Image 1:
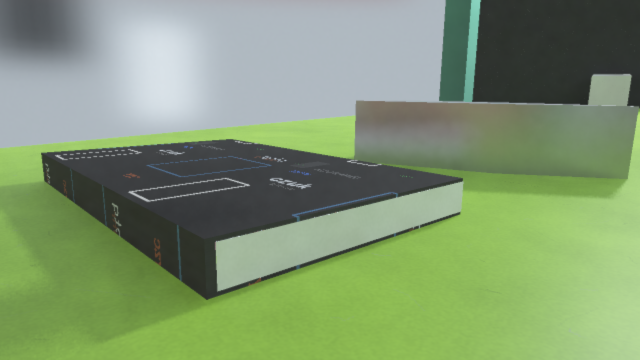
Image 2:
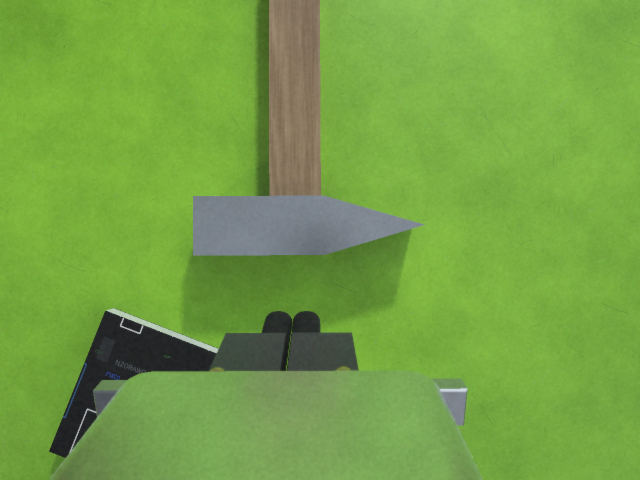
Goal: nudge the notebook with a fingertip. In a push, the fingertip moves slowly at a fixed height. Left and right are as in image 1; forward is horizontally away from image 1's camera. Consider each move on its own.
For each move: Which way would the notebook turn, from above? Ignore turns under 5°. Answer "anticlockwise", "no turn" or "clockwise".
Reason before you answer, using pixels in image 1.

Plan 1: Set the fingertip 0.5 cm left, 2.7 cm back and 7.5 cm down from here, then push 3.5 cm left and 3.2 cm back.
Center of mass: (225, 179)
Path: (461, 178) to (372, 199)
Looking along the push, its line passes 5.3 cm left of the center of mass.
Pushing on the left turns it clockwise.
Answer: clockwise

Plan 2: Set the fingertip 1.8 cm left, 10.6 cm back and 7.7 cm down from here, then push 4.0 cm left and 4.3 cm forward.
Center of mass: (225, 179)
Path: (531, 274) to (312, 207)
Looking along the push, its line passes 0.2 cm right of the center of mass.
That leaves almost no lever to turn it.
Answer: no turn

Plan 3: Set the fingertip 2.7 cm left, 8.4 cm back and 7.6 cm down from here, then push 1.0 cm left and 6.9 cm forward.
Center of mass: (225, 179)
Path: (447, 230) to (369, 173)
Looking along the push, its line passes 5.3 cm right of the center of mass.
Pushing on the right turns it counterclockwise.
Answer: anticlockwise

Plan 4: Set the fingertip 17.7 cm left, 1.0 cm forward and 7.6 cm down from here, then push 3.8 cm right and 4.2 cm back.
Center of mass: (225, 179)
Path: (41, 157) to (76, 177)
Looking along the push, its line passes 3.8 cm right of the center of mass.
Pushing on the right turns it counterclockwise.
Answer: anticlockwise

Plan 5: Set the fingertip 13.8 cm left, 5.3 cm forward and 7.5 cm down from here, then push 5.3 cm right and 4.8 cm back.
Center of mass: (225, 179)
Path: (165, 145) to (250, 161)
Looking along the push, its line passes 2.9 cm left of the center of mass.
Pushing on the left turns it clockwise.
Answer: clockwise

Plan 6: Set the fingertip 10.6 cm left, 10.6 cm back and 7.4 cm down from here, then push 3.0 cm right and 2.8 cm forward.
Center of mass: (225, 179)
Path: (32, 256) to (235, 214)
Looking along the push, its line passes 4.3 cm right of the center of mass.
Pushing on the right turns it counterclockwise.
Answer: anticlockwise
